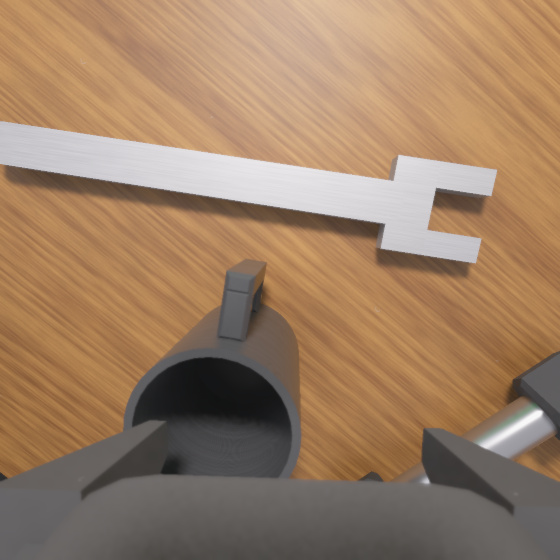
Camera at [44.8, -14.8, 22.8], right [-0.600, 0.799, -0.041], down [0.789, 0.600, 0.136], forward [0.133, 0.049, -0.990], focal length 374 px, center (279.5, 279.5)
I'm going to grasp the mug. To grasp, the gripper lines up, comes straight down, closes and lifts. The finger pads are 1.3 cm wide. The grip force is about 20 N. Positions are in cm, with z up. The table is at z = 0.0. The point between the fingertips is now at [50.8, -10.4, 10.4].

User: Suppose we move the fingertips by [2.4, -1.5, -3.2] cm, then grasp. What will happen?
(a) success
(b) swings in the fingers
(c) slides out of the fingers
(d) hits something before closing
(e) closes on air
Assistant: a
